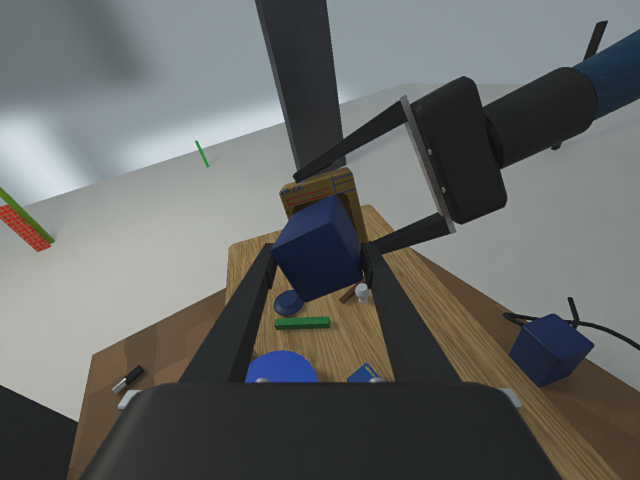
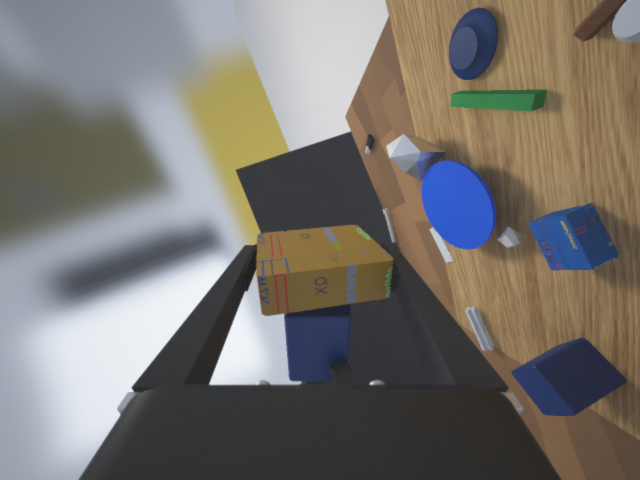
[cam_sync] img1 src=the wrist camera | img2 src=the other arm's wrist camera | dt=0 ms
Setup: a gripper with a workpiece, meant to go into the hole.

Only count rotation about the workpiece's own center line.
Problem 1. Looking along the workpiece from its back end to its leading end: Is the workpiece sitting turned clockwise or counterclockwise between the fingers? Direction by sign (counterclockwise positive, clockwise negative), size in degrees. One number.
28.0
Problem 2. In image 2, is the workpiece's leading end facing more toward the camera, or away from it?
toward
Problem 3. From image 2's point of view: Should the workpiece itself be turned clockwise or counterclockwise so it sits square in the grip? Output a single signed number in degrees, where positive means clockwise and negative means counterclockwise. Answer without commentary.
-28.0
